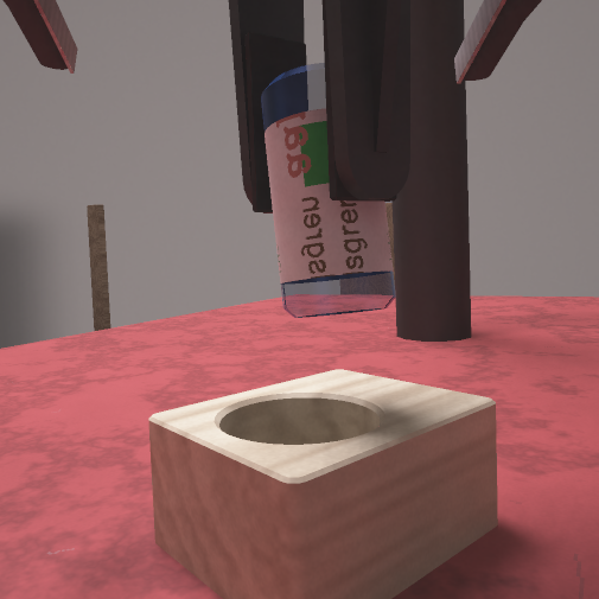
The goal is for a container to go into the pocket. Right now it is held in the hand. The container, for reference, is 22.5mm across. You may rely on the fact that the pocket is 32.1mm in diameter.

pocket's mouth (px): [299, 414]
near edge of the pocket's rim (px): [296, 442]
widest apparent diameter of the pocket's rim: 160 px
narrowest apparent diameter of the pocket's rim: 49 px
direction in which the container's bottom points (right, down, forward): [0.11, 0.99, -0.05]
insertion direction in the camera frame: [0.04, 1.00, 0.06]
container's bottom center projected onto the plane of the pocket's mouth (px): [343, 411]
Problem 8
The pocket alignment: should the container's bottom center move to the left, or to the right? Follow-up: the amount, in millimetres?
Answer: 9.0 mm left
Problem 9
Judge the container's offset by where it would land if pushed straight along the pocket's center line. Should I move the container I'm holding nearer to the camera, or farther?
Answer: I should move it nearer.
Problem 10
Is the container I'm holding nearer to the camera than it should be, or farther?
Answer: It's farther than it should be.
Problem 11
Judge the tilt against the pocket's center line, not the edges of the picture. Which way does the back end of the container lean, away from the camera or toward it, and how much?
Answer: Away from the camera, 6 degrees.
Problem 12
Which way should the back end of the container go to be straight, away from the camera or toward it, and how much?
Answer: Toward the camera, 6 degrees.
